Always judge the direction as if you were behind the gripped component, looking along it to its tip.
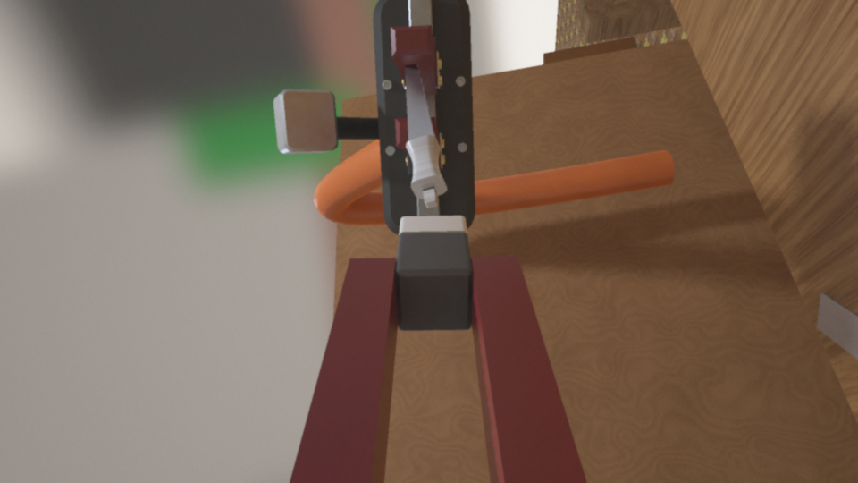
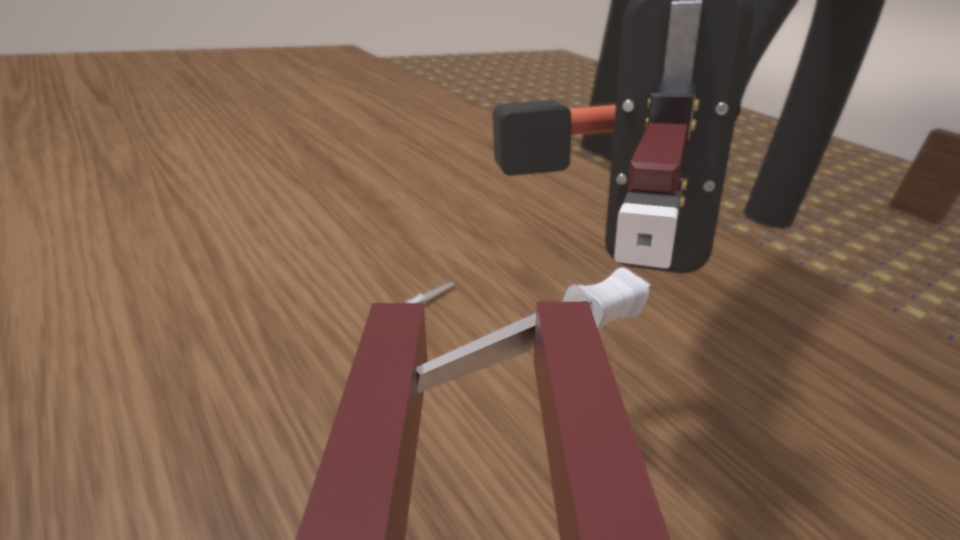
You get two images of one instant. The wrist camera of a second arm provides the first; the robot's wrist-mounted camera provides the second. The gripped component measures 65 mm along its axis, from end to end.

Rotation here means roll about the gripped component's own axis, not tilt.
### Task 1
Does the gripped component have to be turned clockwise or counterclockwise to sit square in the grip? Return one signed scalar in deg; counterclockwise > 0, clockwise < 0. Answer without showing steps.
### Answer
21
